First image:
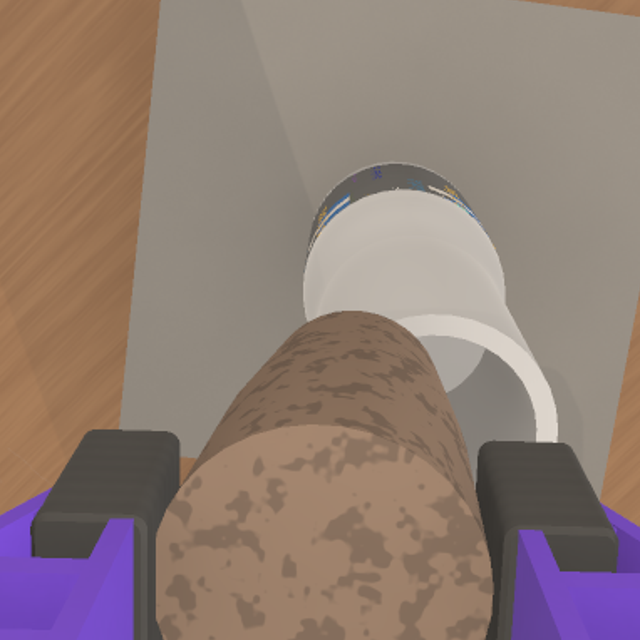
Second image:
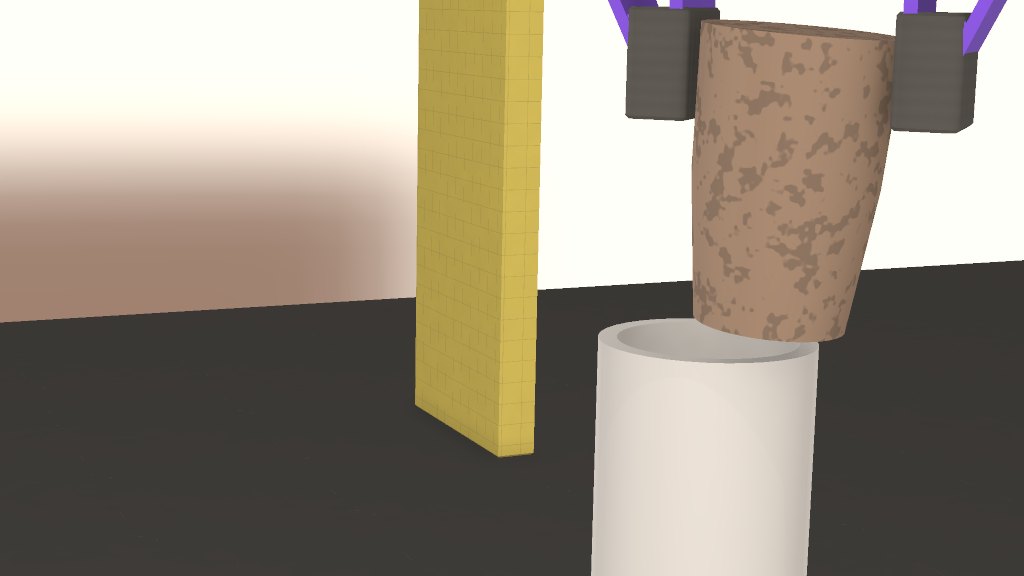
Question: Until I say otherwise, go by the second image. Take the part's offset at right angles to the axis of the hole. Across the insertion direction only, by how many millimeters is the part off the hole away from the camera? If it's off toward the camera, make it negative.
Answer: -10.5 mm
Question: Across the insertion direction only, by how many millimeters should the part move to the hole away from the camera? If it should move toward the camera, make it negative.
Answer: +10.5 mm
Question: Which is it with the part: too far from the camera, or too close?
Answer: Too close to the camera, 10.5 mm.
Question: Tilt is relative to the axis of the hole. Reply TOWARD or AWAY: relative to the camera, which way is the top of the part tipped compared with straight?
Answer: TOWARD
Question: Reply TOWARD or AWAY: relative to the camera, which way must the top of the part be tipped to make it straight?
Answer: AWAY
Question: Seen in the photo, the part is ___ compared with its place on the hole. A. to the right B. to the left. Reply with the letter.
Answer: A
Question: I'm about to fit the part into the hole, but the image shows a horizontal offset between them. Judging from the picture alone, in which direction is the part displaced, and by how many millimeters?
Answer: Right, 9.4 mm.
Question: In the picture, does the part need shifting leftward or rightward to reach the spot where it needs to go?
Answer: It needs shifting leftward.
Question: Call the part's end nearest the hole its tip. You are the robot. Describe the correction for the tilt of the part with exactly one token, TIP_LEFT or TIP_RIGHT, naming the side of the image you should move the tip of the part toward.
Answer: TIP_RIGHT
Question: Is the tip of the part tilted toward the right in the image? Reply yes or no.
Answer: no
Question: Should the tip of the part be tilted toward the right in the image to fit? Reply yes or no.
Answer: yes
